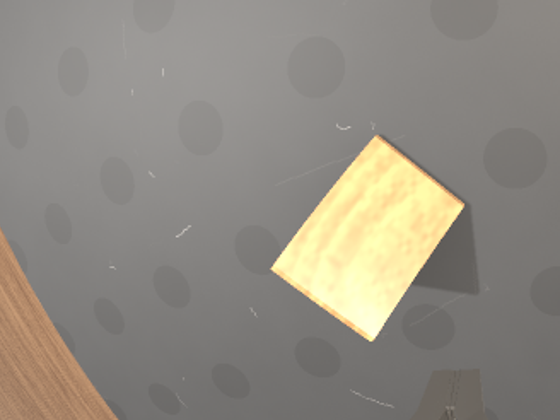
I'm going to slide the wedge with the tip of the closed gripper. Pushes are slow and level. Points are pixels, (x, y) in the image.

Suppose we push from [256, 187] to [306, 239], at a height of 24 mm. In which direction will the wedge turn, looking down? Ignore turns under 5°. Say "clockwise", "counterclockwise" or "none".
counterclockwise
